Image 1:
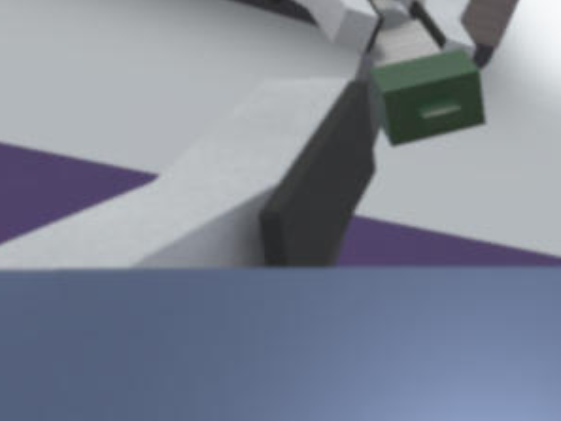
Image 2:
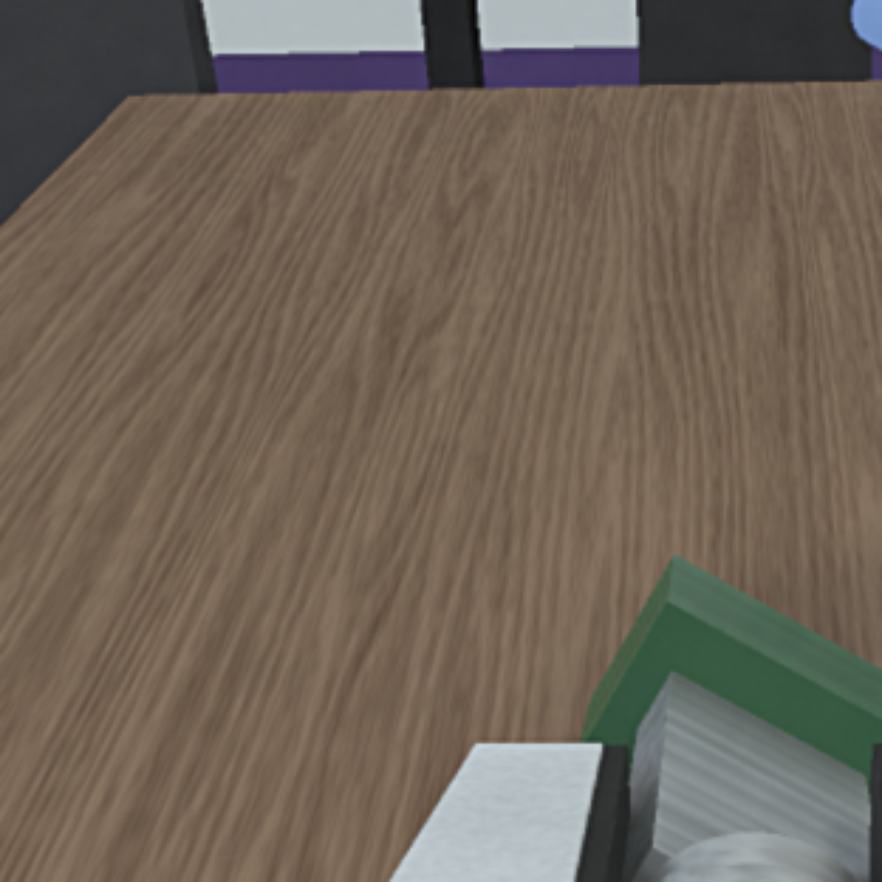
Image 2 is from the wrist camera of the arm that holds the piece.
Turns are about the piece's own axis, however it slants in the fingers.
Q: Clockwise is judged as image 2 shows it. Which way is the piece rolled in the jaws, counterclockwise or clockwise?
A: clockwise
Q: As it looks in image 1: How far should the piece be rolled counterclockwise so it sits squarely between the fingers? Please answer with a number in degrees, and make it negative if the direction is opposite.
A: -30
